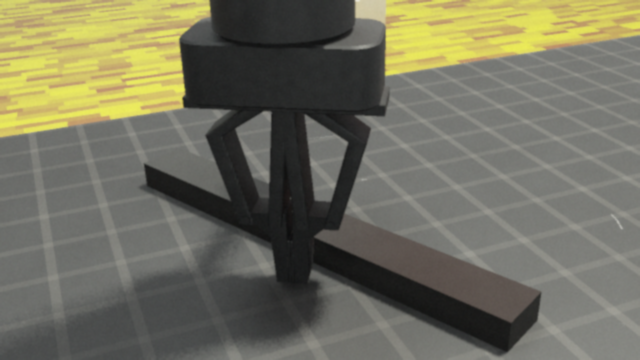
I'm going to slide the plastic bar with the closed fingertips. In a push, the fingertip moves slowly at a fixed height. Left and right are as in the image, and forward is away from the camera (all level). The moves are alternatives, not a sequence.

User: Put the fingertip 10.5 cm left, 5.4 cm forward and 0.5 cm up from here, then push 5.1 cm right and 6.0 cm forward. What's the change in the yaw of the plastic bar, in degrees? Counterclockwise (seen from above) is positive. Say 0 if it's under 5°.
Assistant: -15

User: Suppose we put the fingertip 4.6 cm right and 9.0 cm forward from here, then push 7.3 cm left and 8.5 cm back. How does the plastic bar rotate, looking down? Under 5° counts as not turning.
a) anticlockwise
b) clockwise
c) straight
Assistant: a

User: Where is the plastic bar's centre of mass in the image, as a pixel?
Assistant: [310, 229]

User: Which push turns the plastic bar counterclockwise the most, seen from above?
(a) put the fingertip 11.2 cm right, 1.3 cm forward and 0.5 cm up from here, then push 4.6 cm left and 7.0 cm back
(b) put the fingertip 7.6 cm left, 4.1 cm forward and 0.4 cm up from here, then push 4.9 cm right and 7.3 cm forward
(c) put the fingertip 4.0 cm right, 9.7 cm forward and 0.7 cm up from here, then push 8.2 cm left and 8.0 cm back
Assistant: (c)

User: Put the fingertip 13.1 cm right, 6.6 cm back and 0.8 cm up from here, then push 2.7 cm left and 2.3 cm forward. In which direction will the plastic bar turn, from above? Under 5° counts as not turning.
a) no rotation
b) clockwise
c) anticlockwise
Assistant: a

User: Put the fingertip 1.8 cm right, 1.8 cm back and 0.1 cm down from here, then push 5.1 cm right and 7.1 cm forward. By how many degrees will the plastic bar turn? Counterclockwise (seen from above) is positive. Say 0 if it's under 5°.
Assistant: 30

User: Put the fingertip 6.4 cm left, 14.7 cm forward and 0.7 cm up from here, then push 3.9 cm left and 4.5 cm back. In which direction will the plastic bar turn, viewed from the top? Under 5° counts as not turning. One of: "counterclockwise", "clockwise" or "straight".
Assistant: counterclockwise

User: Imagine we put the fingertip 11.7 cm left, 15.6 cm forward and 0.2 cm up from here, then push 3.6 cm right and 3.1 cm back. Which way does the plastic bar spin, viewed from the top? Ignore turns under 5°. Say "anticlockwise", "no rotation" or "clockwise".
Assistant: no rotation

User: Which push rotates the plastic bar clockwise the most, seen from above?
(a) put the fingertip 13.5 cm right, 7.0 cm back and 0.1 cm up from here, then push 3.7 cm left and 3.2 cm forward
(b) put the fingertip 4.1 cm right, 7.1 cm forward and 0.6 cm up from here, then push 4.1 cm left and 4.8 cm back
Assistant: (b)

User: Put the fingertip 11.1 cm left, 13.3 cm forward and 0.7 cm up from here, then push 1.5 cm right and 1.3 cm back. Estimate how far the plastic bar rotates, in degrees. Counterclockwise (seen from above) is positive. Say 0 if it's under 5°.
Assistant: 0

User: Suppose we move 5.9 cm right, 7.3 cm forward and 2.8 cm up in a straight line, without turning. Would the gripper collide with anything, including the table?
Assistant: Yes
